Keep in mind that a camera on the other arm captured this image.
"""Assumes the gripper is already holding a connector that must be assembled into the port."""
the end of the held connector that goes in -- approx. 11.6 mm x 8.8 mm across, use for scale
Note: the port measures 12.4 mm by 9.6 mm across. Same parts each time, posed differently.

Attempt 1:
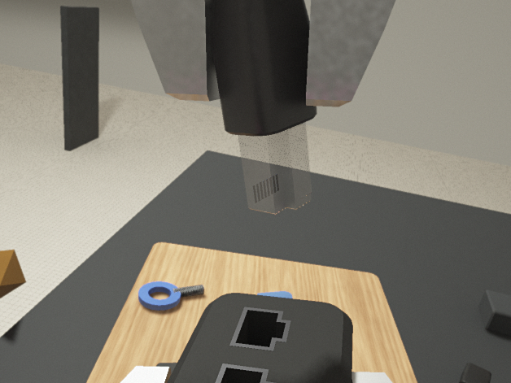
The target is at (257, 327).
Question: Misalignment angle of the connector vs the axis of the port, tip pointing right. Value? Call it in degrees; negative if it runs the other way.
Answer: 7

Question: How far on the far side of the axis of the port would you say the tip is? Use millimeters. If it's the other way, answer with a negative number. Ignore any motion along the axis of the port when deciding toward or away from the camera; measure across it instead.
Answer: -0.6

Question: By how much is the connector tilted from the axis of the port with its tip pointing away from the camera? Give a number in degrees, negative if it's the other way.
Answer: -1

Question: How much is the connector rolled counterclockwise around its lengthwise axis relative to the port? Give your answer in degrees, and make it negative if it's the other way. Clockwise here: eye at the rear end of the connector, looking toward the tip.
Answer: -29

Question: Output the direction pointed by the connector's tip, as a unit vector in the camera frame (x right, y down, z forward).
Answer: [0.12, 0.90, 0.41]

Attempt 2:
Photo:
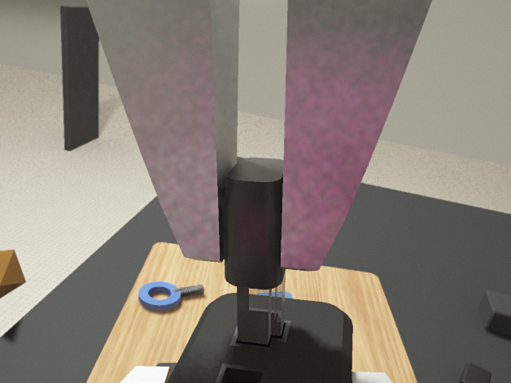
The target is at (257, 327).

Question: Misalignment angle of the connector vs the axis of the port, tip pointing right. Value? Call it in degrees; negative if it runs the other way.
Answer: 0

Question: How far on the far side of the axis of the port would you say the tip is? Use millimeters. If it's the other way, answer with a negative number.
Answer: 0.0

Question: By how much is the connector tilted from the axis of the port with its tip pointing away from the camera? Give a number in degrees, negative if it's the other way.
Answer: 0

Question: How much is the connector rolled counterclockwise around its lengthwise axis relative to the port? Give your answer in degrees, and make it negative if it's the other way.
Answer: 0

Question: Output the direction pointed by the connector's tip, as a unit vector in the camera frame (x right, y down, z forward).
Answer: [-0.01, 0.90, 0.43]

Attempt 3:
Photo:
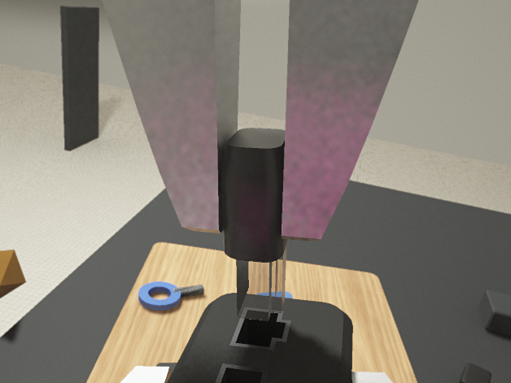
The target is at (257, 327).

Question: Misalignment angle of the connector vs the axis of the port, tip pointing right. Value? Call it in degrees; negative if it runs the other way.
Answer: 0

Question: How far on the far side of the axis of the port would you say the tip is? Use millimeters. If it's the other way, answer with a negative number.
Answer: 0.0

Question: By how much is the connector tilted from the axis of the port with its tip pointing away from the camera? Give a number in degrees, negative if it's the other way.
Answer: 0

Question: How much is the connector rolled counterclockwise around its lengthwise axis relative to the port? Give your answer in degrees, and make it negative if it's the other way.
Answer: 0

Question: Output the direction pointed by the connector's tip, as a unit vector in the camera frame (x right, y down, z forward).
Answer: [-0.01, 0.90, 0.43]

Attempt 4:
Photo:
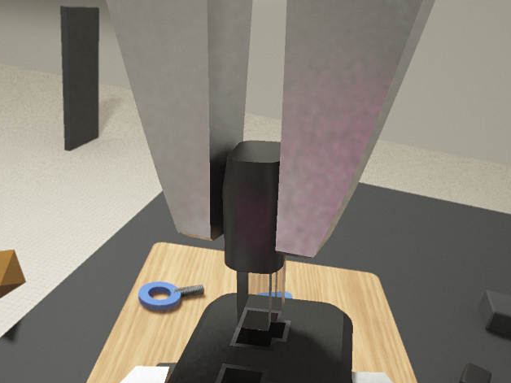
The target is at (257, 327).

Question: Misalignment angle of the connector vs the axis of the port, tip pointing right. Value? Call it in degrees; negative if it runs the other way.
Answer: 0

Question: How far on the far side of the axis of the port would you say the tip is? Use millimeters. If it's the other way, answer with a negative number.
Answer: 0.0

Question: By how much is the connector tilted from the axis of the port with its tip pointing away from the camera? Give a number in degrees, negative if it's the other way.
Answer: 0

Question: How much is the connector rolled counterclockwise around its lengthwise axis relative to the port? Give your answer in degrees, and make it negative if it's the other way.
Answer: 0

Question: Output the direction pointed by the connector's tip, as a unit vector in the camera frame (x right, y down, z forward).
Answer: [-0.01, 0.90, 0.43]

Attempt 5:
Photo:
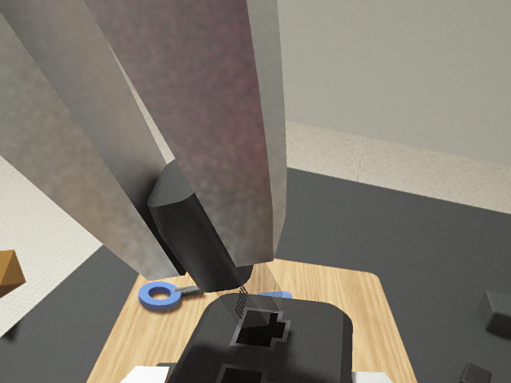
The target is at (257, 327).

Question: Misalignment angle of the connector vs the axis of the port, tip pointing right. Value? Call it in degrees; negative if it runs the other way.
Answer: 22

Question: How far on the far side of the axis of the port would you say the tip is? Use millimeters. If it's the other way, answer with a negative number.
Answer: 1.6

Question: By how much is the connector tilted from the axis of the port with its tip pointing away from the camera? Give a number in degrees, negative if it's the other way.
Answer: 15

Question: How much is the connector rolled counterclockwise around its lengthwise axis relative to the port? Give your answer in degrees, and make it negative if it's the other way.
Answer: -2

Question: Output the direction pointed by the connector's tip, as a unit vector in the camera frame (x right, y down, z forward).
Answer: [0.37, 0.70, 0.61]

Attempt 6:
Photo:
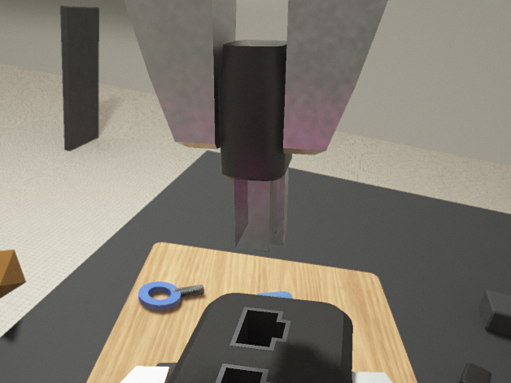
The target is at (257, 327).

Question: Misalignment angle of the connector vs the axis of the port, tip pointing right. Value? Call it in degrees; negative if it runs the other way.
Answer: 0

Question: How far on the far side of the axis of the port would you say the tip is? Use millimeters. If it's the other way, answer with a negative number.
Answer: 0.0

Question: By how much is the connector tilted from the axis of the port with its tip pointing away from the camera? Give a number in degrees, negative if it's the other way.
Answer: 0

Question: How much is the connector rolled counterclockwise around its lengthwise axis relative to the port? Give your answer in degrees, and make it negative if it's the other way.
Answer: 0

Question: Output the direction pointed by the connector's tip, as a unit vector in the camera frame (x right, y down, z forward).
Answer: [-0.01, 0.90, 0.43]

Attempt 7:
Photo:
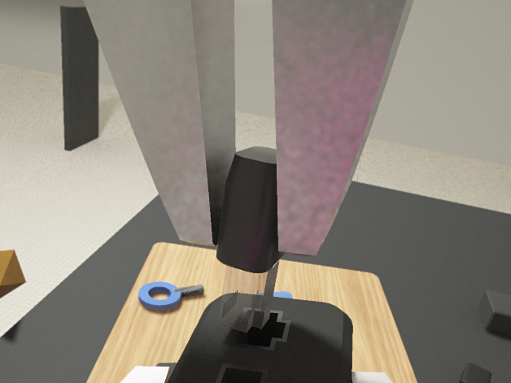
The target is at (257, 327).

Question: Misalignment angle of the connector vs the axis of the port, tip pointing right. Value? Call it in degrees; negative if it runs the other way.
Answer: -8

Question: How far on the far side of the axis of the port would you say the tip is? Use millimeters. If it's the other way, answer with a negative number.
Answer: 0.9

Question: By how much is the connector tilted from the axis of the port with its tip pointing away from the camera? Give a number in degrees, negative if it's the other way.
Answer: -5

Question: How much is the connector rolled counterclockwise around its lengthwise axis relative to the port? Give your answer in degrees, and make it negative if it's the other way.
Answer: -10

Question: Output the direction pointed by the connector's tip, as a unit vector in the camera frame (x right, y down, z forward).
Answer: [-0.15, 0.93, 0.35]

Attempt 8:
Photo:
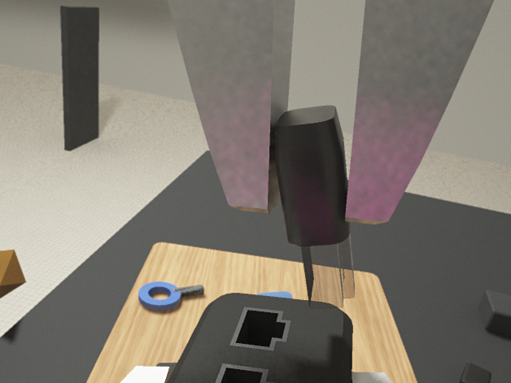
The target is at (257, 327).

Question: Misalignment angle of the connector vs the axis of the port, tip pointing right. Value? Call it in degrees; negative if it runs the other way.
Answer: 10

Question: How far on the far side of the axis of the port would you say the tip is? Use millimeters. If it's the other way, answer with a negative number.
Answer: -2.1

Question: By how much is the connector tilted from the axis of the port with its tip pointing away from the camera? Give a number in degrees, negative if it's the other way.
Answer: -1

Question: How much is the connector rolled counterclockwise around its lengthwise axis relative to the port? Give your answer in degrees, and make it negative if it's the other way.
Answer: 1

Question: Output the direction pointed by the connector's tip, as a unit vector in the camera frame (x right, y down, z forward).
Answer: [0.16, 0.90, 0.40]
